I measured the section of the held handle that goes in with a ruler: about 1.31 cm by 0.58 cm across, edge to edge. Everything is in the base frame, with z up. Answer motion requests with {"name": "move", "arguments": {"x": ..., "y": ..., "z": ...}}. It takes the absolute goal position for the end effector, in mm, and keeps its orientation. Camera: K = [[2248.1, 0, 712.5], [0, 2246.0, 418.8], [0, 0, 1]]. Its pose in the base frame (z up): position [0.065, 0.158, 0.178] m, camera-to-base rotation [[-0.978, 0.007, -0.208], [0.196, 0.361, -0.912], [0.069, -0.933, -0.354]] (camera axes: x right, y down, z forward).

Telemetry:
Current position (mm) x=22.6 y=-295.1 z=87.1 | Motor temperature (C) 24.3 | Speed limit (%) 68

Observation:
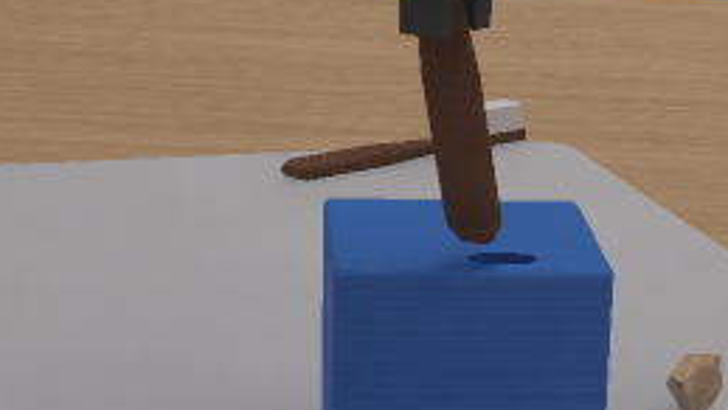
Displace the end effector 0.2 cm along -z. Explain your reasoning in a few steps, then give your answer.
Now at x=22.6 y=-295.1 z=87.1
Move by x=0.0 y=0.0 z=-2.0
x: 22.6 + 0.0 = 22.6
y: -295.1 + 0.0 = -295.1
z: 87.1 - 2.0 = 85.1
Final answer: {"name": "move", "arguments": {"x": 22.6, "y": -295.1, "z": 85.1}}
